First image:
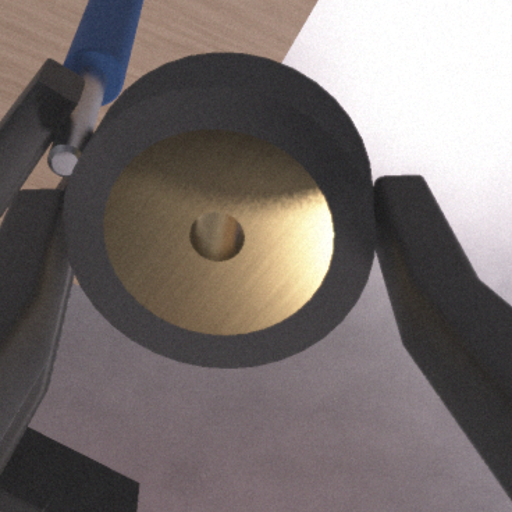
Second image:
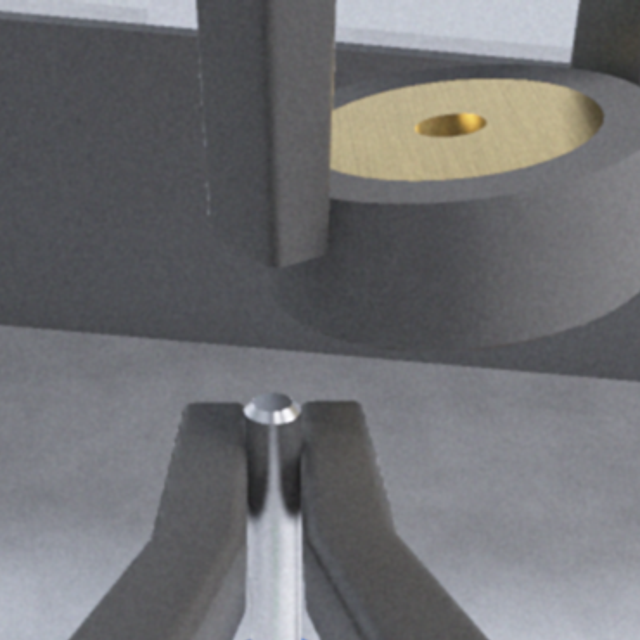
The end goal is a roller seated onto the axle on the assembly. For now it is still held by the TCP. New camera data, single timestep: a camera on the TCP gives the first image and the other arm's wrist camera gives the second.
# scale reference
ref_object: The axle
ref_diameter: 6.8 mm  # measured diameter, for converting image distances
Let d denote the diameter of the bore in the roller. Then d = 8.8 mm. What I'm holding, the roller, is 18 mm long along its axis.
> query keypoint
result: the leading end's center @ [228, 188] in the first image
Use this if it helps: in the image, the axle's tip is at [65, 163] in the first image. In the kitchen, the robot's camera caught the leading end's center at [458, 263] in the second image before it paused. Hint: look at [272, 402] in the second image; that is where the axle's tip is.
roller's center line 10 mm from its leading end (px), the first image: [222, 213]
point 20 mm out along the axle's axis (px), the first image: [47, 217]
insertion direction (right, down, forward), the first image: [0.00, -0.48, 0.88]
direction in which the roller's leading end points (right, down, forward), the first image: [0.10, -0.42, 0.90]
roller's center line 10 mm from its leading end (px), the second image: [454, 190]
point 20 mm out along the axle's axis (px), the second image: [270, 249]
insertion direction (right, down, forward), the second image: [0.01, 0.86, 0.51]
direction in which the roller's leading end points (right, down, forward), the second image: [0.13, 0.85, 0.52]
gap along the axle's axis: 10.4 mm
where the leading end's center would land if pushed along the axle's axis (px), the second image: [453, 335]
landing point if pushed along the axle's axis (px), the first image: [228, 161]
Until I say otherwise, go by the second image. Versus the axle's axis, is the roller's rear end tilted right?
no
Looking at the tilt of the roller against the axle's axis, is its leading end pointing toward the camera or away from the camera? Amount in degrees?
1° away
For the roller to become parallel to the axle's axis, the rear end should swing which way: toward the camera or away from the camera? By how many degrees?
1° away
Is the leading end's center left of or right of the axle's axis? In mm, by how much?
22.8 mm right
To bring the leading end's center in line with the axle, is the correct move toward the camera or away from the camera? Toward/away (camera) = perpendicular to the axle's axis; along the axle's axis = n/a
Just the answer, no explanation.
toward
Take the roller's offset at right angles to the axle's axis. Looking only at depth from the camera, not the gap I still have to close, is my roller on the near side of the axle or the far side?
It's on the far side.
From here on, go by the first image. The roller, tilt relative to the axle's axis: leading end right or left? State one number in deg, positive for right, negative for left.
6
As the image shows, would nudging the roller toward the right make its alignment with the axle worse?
Yes
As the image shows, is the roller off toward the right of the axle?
Yes
